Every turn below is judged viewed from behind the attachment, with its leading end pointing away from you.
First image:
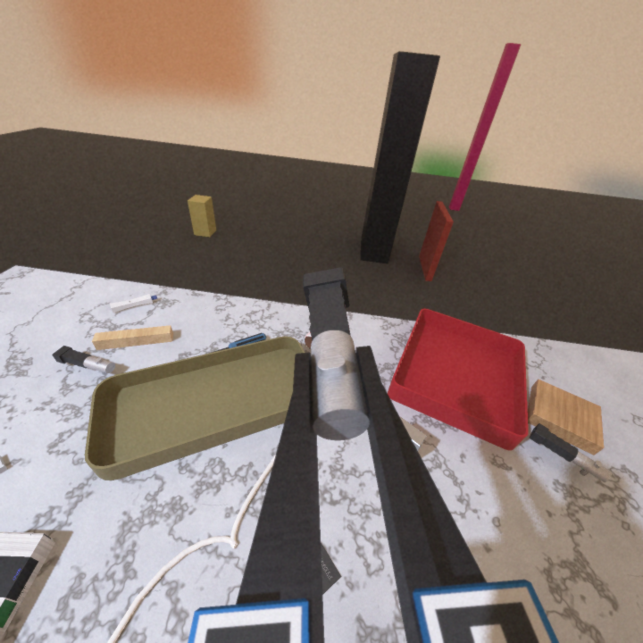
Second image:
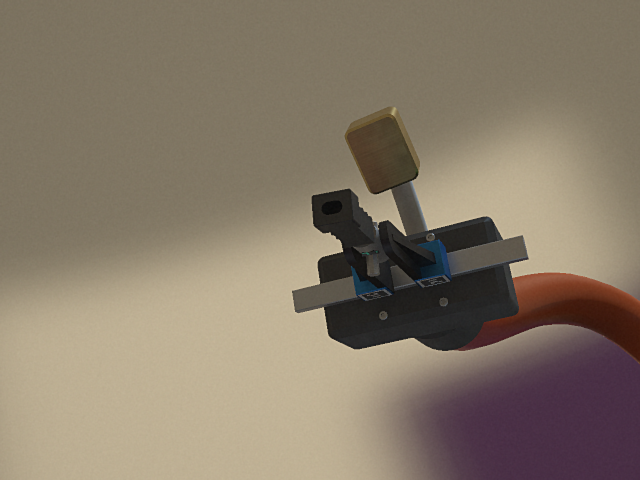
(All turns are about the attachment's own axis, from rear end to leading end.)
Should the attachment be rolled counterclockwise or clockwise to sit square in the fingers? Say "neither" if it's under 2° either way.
clockwise
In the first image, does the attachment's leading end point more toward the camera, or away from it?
away
